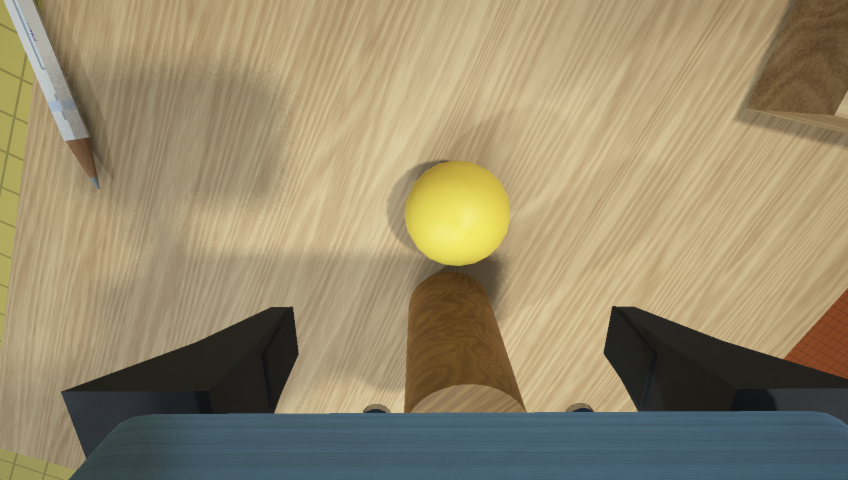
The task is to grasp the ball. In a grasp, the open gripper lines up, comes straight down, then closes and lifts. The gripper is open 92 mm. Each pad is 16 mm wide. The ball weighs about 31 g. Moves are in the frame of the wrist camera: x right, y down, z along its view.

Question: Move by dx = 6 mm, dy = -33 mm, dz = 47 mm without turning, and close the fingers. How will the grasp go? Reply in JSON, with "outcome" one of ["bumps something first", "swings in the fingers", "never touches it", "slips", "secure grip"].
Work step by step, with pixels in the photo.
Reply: Open fingertips: (345, 225) and (570, 225)
Their height above the table: 39 mm
Way in: clear.
The fingers overlap it by 7 mm from their tips.
They meet a corner or a slope.
That's too steep for friction to hold.
Answer: {"outcome": "slips"}

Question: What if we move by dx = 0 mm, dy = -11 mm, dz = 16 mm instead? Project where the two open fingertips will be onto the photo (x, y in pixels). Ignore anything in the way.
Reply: (311, 286) and (585, 286)

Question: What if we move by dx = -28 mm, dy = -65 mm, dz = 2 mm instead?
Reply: (204, 112) and (510, 113)
